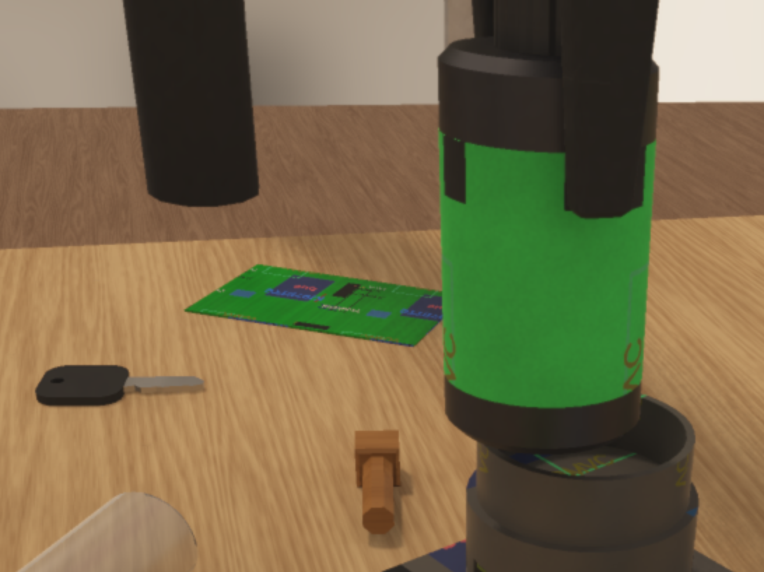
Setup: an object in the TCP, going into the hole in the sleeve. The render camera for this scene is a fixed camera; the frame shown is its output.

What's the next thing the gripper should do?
Tilt the object's upper end 3° toward the viewer, pivoting on its bottom. Shift the object 8.3 mm to the right and 12.4 mm away from the viewer. Then push it straight in.
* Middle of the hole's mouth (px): (586, 428)
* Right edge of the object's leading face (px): (628, 422)
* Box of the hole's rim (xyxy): [485, 387, 686, 476]
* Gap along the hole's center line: 7.4 mm
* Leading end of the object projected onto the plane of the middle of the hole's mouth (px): (541, 455)
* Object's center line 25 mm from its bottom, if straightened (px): (547, 287)
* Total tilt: 3°
